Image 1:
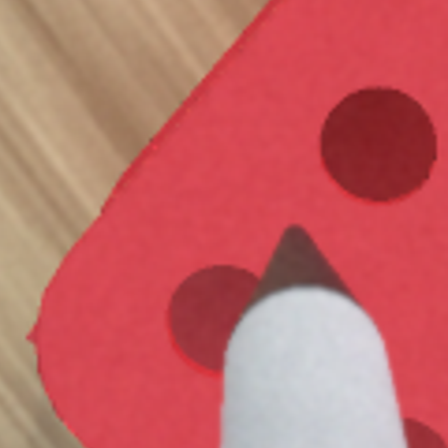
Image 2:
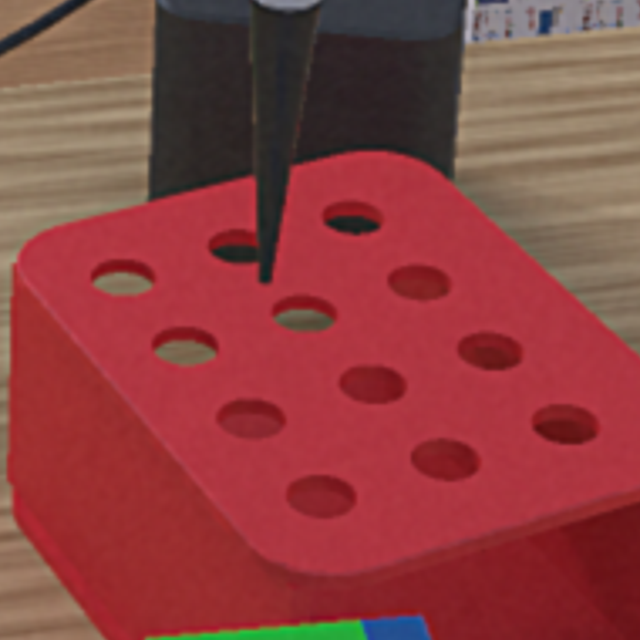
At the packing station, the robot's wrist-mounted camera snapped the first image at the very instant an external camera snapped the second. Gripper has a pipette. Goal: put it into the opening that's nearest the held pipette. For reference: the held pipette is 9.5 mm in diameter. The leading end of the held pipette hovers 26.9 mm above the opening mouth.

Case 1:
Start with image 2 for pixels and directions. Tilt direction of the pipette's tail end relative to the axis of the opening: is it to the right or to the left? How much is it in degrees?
Right, 1 deg

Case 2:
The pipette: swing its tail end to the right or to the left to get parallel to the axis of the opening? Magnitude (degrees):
Left, 1 deg

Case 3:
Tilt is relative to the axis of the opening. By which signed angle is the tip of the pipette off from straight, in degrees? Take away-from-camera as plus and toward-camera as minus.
-4°

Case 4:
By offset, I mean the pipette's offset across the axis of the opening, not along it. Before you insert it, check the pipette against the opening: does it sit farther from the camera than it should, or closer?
Closer

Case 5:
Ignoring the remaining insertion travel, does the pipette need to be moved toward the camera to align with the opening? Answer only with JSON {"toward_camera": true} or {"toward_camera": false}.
{"toward_camera": false}

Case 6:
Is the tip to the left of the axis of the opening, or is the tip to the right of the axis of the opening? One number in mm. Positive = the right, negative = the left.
1

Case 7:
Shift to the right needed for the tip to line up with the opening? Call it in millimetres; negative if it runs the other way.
-1

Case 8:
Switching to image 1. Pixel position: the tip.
[294, 237]

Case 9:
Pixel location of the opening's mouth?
[378, 147]

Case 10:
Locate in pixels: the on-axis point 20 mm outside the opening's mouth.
[373, 186]

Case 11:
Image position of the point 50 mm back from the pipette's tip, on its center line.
[308, 395]

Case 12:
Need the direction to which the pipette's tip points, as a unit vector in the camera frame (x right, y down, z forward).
[-0.03, -0.34, 0.94]

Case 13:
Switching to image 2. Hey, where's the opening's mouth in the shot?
[251, 418]

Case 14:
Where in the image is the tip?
[264, 281]

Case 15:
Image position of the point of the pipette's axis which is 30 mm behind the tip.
[279, 83]

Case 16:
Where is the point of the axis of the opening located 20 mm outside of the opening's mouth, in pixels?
[257, 298]

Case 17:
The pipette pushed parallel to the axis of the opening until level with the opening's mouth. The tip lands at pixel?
[255, 445]

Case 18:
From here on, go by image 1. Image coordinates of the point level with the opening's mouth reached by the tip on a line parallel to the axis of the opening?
[310, 179]

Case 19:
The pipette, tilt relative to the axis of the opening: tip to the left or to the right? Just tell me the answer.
Left

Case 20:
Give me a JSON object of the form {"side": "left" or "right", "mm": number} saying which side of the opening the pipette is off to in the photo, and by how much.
{"side": "left", "mm": 6}

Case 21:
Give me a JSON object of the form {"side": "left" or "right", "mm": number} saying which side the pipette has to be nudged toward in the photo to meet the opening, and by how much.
{"side": "right", "mm": 6}
